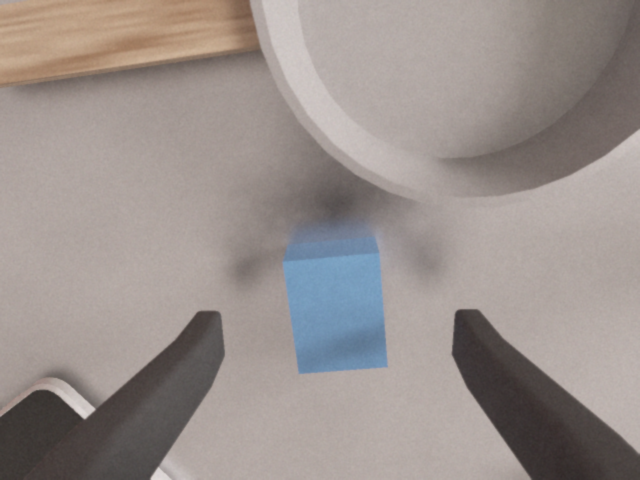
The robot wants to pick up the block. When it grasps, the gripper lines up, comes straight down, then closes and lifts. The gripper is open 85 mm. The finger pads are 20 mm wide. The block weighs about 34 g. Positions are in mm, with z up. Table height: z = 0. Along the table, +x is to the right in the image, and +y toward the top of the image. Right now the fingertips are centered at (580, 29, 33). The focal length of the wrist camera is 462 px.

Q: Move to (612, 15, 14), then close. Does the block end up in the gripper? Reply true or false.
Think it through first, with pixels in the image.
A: Open fingertips: (312, 341) and (517, 340)
Their height above the table: 14 mm
Way in: a finger hits the block at (308, 370).
Answer: false

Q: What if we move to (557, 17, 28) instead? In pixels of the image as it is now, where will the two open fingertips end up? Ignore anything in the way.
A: (170, 354) and (387, 353)

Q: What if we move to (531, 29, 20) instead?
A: (109, 317) and (320, 316)
